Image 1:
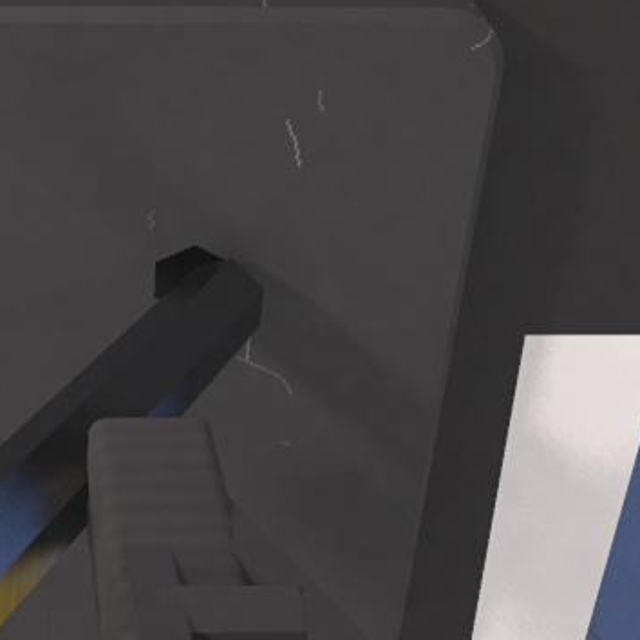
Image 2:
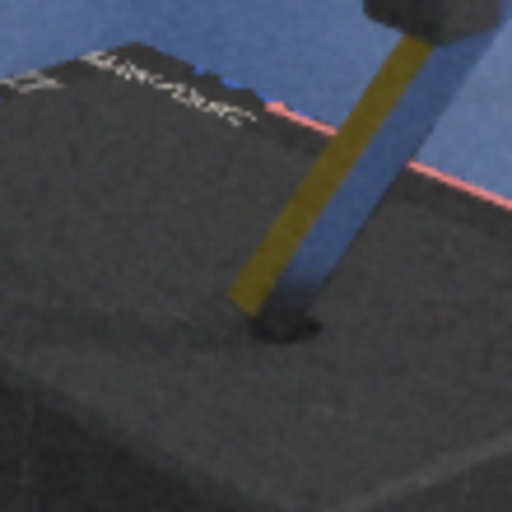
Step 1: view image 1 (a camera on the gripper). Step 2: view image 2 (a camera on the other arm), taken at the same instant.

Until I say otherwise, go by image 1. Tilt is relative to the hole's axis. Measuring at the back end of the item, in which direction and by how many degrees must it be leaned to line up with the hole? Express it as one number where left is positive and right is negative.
-26°

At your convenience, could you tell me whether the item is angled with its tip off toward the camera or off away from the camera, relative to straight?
Away

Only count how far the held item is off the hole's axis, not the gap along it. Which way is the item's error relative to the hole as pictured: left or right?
Right

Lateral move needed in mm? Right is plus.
-2.6 mm
